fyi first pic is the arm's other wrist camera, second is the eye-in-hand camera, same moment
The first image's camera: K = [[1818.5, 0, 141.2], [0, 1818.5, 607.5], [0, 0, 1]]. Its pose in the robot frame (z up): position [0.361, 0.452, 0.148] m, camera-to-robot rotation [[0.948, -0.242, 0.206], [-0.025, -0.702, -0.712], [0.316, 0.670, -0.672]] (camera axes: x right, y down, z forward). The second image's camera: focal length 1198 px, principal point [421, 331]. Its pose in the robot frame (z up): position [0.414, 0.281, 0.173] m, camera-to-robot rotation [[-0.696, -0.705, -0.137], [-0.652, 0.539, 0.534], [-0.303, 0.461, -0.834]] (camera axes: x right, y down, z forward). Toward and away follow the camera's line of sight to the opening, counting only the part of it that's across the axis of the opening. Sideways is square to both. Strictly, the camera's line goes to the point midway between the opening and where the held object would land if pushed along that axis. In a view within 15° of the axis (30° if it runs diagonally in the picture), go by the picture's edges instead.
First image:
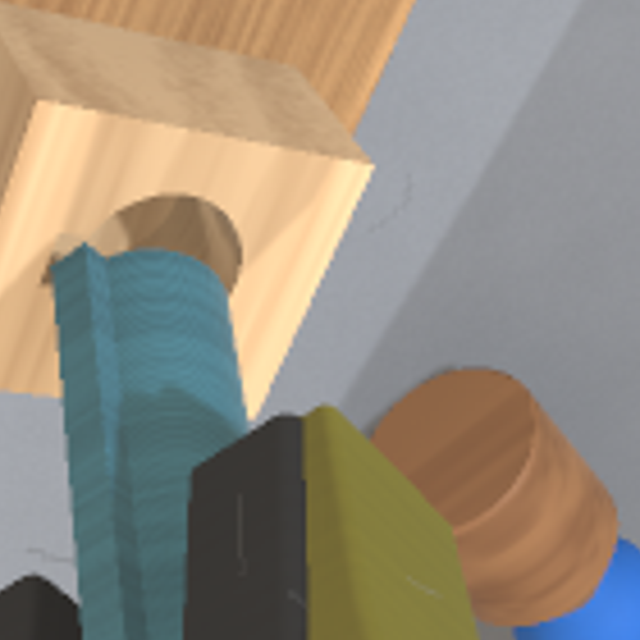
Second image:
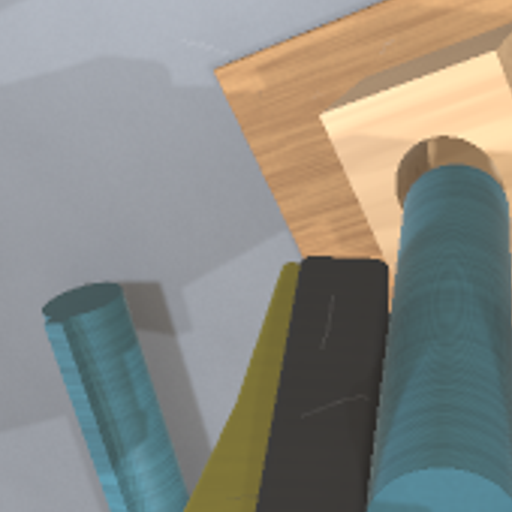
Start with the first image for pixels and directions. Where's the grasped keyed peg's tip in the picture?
[144, 313]
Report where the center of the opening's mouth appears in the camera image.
[156, 275]
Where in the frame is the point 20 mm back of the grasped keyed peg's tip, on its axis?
[166, 488]
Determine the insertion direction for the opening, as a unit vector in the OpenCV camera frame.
[-0.32, -0.67, 0.67]
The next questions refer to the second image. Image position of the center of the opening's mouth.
[449, 190]
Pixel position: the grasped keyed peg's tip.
[456, 212]
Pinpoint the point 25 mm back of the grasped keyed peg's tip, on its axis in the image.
[452, 306]
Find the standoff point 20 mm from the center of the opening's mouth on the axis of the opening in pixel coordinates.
[404, 247]
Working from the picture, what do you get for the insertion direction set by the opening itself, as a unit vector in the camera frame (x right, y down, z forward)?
[0.30, -0.46, 0.83]
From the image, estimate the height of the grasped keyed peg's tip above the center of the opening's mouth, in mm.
4.3
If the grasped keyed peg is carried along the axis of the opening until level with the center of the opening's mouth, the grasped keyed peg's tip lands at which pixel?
[464, 201]
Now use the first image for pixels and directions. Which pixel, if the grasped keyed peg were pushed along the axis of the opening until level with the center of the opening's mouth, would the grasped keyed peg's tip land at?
[128, 286]
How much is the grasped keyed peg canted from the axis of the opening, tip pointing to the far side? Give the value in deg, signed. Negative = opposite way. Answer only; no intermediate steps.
-1.8
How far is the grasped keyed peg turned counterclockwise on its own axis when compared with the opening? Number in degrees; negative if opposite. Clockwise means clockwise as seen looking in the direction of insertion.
-26.0
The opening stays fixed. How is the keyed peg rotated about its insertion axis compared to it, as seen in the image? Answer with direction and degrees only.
clockwise 26.0 degrees
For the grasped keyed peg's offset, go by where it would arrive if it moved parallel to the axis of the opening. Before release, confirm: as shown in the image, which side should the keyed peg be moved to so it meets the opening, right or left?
Right
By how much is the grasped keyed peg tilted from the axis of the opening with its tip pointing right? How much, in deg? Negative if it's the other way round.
15.4
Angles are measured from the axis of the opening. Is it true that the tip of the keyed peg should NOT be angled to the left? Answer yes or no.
no
